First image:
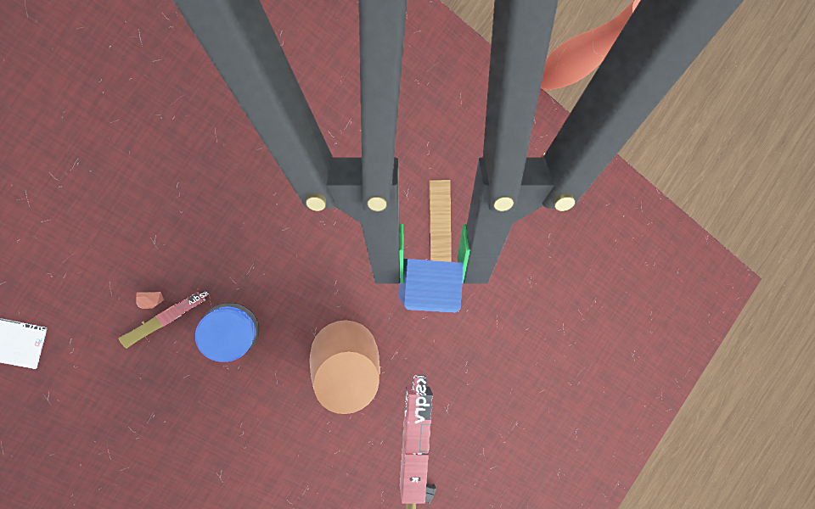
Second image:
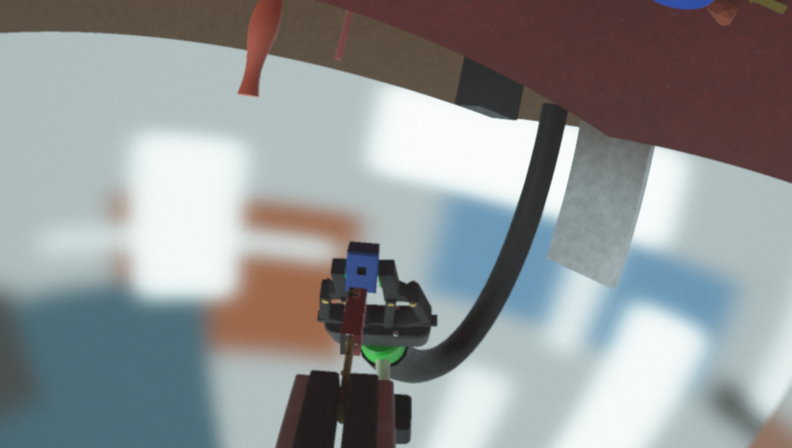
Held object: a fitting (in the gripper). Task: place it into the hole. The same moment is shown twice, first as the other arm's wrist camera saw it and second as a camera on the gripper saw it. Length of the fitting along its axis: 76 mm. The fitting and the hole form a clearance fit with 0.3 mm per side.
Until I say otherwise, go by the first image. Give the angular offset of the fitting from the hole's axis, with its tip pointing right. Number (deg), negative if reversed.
0.0
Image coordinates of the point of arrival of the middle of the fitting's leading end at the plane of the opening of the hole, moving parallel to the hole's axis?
[425, 305]
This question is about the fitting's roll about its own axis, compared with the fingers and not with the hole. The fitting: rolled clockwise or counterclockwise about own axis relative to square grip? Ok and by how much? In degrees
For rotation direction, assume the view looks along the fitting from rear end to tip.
Can't tell exactly from this view: probably between 26.0° clockwise and 8.0° counterclockwise. I'd look again from closer, or from another side.
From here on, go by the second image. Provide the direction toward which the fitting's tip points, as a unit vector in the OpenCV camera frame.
[-0.04, -0.32, 0.95]
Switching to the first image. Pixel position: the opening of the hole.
[426, 305]
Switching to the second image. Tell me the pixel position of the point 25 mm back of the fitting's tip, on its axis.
[353, 320]
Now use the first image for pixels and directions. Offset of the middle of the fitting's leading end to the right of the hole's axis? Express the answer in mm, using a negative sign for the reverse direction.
-0.4
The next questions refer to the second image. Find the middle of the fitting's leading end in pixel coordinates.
[358, 290]
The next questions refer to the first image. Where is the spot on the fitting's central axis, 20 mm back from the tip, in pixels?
[416, 432]
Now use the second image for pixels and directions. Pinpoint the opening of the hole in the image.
[361, 271]
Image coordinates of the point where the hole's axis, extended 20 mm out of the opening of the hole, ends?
[358, 289]
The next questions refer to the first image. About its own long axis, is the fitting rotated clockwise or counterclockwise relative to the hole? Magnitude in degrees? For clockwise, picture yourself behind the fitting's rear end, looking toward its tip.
Can't tell exactly from this view: probably between 10.0° clockwise and 24.0° counterclockwise. A closer look or another angle would help.
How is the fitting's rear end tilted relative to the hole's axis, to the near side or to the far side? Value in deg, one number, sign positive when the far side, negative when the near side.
0.0
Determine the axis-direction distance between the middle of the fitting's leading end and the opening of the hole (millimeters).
25.5
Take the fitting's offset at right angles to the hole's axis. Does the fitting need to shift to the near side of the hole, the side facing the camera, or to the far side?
near
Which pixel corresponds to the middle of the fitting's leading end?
[420, 376]
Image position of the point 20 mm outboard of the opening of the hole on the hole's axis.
[422, 362]
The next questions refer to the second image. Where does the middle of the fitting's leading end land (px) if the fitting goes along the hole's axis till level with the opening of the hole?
[361, 267]
